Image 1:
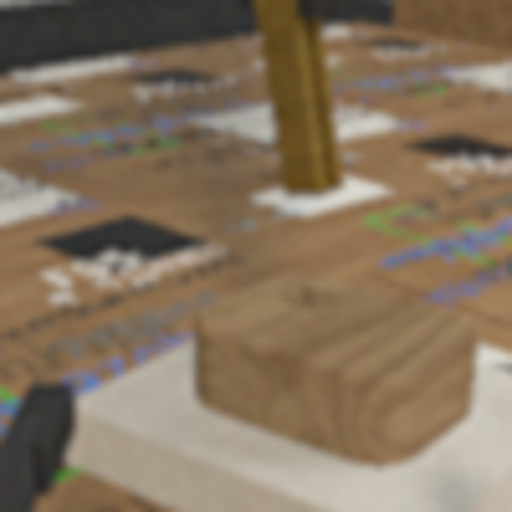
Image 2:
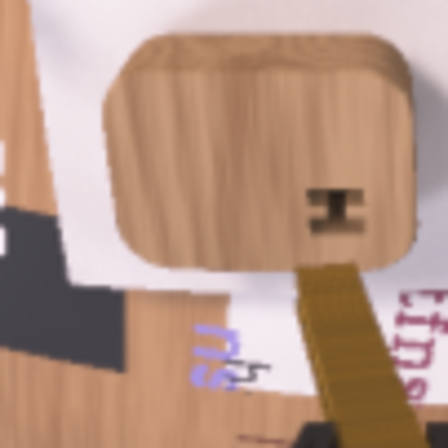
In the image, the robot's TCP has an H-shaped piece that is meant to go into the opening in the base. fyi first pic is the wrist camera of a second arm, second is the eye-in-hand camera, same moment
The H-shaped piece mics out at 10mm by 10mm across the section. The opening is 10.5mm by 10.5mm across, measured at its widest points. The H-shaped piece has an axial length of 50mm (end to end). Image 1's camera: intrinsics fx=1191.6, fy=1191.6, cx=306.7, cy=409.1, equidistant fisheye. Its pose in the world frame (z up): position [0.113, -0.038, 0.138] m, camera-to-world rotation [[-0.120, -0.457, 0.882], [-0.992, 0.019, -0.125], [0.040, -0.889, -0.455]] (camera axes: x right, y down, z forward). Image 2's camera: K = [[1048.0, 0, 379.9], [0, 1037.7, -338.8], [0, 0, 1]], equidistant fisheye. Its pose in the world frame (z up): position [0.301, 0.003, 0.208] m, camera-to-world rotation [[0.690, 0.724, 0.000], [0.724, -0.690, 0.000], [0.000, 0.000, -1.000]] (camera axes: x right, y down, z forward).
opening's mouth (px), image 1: (307, 297)
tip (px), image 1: (315, 193)
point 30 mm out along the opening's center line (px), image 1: (312, 173)
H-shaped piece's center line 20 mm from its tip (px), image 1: (302, 106)
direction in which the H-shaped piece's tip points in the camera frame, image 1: [0.14, 0.92, 0.36]
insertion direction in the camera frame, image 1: [-0.04, 0.89, 0.46]
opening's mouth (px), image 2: (336, 212)
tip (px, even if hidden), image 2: (324, 287)
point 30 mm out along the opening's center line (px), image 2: (329, 302)
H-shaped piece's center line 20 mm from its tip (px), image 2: (346, 355)
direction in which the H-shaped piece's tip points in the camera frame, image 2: [-0.20, 0.03, 0.98]
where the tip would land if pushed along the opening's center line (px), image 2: (331, 212)
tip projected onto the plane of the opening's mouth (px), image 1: (310, 298)
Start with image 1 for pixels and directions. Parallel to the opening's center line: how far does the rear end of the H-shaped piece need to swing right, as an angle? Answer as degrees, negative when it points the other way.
10.4
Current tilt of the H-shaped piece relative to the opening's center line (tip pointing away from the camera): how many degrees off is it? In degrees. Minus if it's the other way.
-5.8
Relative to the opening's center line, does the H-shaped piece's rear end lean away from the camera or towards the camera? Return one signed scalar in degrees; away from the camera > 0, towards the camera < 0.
5.8
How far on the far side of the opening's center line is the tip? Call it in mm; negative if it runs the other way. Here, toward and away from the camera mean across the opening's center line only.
-0.6
